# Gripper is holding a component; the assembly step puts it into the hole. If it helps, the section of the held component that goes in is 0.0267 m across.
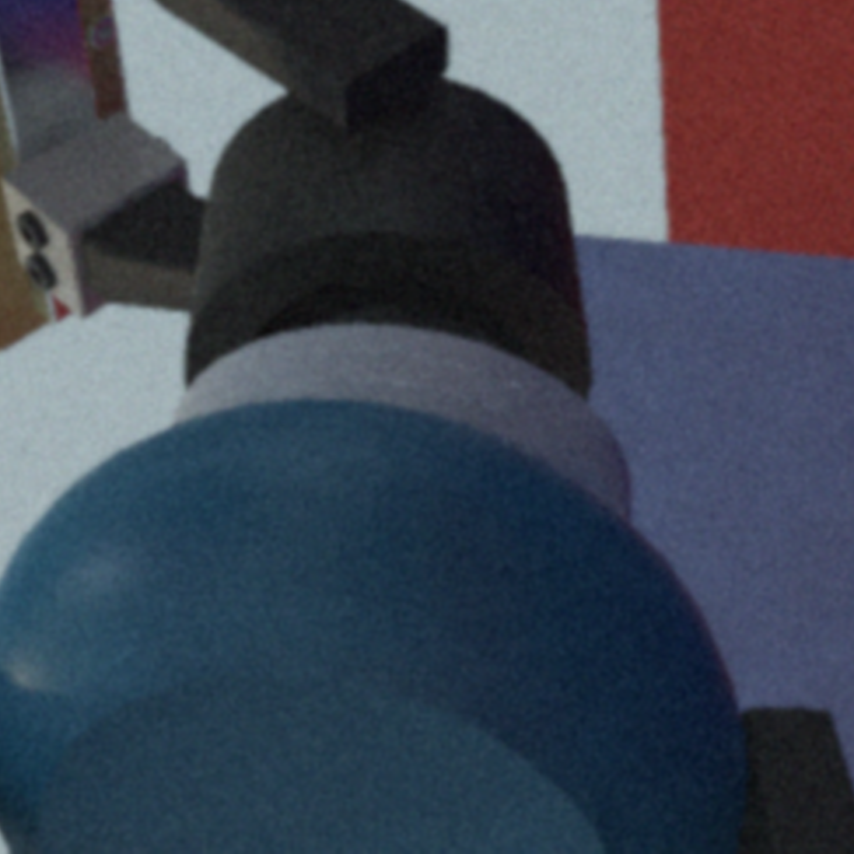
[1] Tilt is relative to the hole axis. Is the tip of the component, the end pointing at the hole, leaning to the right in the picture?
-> Yes

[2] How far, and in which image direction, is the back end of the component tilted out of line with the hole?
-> 7° to the left

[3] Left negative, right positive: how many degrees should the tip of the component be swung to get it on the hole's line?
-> -7°

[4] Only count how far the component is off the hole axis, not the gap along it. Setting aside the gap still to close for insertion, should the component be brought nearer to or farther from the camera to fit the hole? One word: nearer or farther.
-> farther

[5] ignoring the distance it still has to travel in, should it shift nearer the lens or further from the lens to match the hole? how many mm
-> further from the lens, 1 mm

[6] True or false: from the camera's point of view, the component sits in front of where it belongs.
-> True

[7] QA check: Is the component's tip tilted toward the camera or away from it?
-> The tip is tilted 10° away from the camera.

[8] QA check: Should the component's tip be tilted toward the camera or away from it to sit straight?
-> The tip should be tilted 10° toward the camera.

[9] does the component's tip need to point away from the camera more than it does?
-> no

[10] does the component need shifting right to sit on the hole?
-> no

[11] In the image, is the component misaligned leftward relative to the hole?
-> No

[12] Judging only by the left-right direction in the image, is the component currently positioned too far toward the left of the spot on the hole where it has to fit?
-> No
